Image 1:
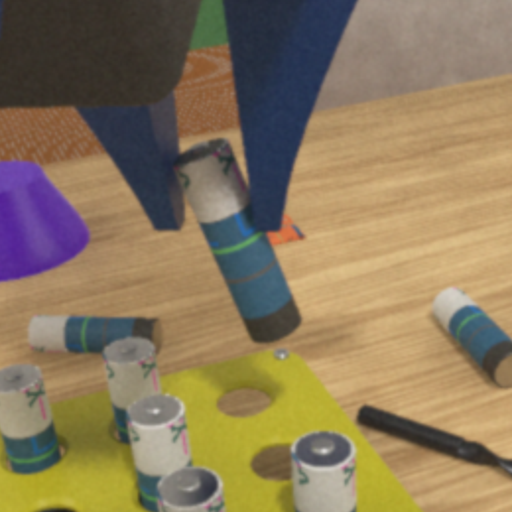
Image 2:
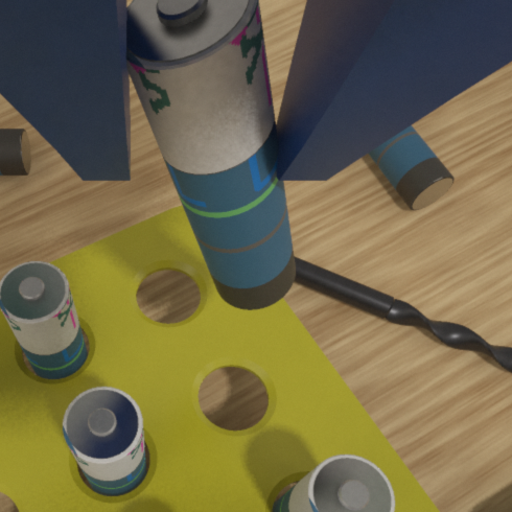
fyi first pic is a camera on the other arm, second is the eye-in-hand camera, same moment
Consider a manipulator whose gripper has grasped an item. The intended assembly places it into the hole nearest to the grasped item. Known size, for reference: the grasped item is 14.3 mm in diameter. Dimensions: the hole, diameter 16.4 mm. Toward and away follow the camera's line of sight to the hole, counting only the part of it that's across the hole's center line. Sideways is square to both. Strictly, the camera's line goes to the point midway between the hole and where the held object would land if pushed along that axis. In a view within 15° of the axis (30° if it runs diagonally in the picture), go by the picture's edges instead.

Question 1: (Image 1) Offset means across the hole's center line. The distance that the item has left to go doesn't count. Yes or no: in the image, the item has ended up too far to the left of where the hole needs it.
No
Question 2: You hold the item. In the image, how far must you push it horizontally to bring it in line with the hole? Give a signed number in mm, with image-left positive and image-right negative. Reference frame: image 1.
+1.5 mm
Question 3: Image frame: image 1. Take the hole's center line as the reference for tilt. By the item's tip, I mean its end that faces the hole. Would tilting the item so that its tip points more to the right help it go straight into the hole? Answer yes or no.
no
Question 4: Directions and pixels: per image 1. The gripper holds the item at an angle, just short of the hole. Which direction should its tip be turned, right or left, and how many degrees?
Left, 17 degrees
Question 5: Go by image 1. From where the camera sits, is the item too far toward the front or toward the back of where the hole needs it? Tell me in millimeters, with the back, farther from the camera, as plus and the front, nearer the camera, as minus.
+9.9 mm
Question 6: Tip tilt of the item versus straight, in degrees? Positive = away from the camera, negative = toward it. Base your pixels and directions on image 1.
-2°
